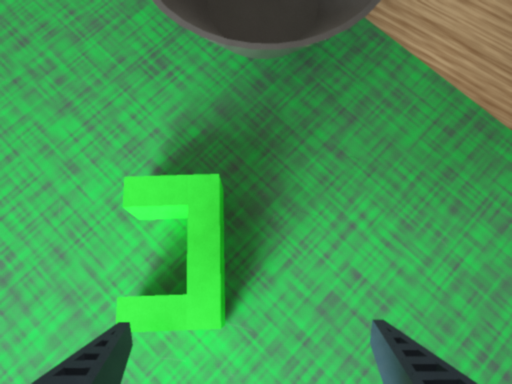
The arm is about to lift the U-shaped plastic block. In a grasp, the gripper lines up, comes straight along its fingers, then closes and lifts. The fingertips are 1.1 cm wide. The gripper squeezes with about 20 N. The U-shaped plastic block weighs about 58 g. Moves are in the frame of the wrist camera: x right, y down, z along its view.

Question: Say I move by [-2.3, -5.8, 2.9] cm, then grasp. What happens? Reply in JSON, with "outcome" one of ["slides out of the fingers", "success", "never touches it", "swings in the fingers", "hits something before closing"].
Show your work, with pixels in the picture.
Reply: Open fingertips: [101, 186] and [303, 185]
Their height above the table: 4.3 cm
Way in: clear.
Between the pads: nothing. They close 1.1 cm short of it.
Answer: {"outcome": "never touches it"}

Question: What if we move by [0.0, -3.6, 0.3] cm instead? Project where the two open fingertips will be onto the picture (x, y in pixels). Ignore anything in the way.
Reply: [133, 239] and [369, 237]

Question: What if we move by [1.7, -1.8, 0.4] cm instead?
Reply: [176, 285] and [409, 283]

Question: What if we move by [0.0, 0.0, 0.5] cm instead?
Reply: [135, 329] and [367, 326]

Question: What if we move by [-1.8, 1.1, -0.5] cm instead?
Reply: [80, 366] and [328, 363]

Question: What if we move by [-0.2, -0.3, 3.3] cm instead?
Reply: [149, 301] and [346, 299]

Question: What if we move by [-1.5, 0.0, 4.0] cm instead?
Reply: [125, 304] and [316, 302]

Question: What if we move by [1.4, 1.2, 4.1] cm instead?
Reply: [185, 327] and [374, 325]

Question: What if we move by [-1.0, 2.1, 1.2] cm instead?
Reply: [117, 371] and [338, 369]
